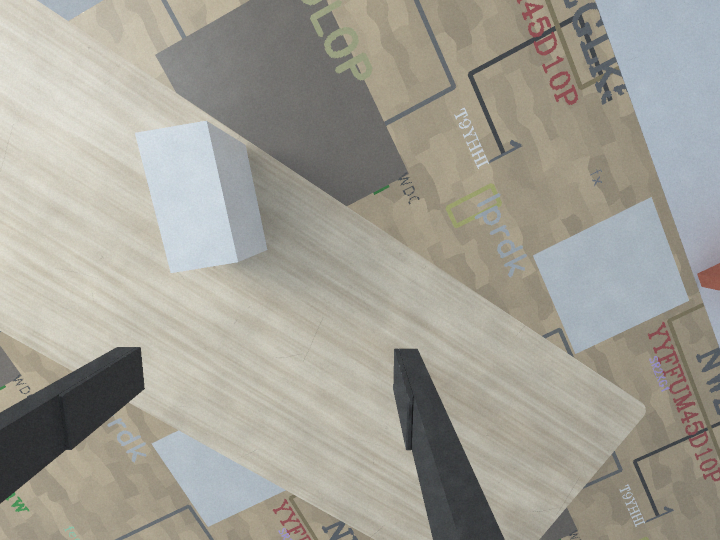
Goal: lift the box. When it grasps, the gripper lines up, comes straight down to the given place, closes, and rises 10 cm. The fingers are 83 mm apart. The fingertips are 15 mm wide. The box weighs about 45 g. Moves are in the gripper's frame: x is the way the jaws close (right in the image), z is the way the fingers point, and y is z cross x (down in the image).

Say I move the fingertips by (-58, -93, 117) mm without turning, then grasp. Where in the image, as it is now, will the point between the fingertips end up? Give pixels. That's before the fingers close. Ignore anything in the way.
(215, 142)

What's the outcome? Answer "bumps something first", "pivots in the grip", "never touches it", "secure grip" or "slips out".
secure grip
